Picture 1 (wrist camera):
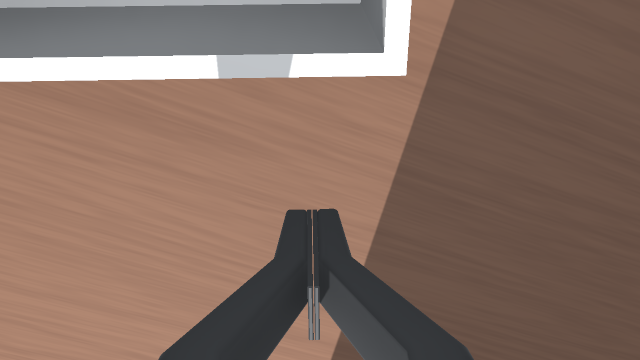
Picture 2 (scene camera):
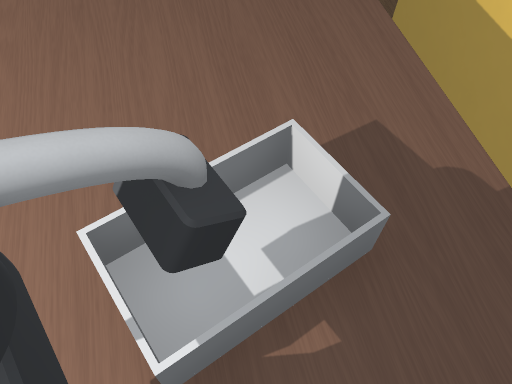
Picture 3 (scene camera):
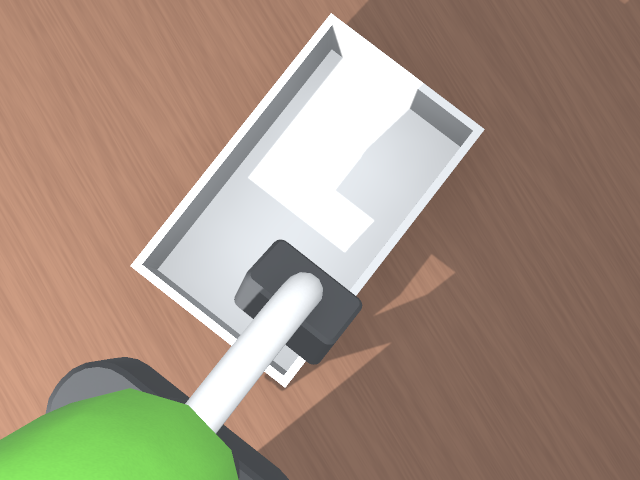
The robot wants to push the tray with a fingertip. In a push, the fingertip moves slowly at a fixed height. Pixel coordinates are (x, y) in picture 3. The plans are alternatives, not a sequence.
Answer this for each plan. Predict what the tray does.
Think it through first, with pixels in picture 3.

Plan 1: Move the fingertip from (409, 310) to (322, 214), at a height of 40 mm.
Center of mass: (309, 204)
The line of the push goes through the center of mass.
That leaves almost no lever to turn it.
Answer: It slides along with almost no turn.

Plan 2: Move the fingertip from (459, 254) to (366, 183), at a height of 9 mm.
Center of mass: (309, 204)
Looking along the push, its line passes 28 mm right of the center of mass.
Pushing on the right turns it counterclockwise.
Answer: It slides, and turns counterclockwise by about 20° (seen from above).
